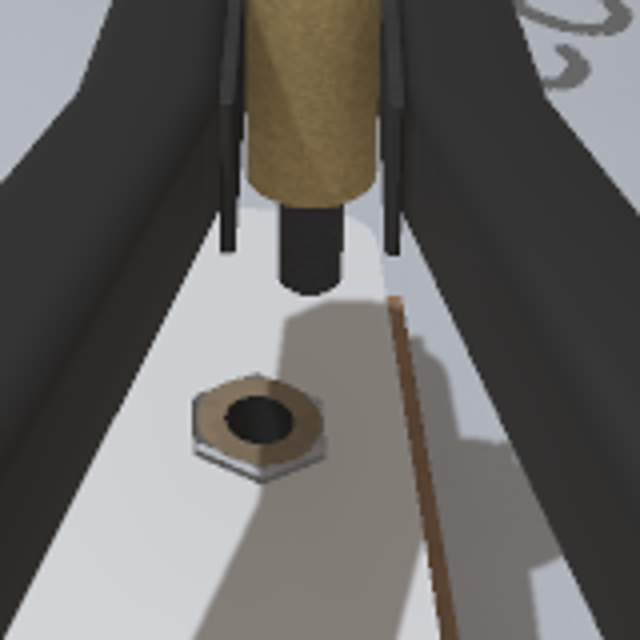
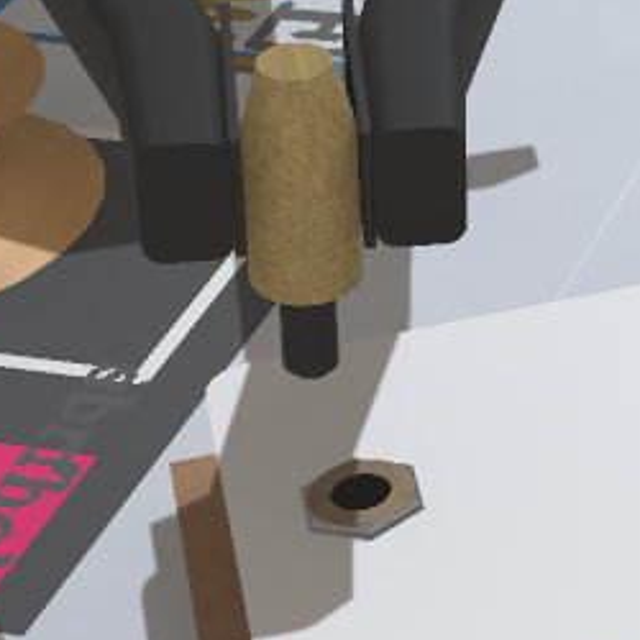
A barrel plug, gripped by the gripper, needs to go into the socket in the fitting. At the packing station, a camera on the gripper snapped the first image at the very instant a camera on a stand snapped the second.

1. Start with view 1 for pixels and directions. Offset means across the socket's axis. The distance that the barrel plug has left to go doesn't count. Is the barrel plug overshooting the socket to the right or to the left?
right
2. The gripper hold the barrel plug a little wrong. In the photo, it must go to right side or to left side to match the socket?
Left side
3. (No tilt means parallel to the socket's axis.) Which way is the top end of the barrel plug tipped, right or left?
It's tipped left.
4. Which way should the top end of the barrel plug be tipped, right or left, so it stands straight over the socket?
It should be tipped right.
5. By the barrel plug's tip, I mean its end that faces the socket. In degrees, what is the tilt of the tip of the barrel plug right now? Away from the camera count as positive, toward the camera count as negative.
-2°
